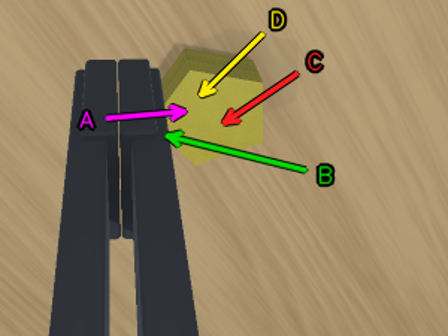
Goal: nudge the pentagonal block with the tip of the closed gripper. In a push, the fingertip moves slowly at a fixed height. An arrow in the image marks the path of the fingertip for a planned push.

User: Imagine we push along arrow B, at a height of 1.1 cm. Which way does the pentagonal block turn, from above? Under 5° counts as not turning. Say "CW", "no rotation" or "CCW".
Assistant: CW
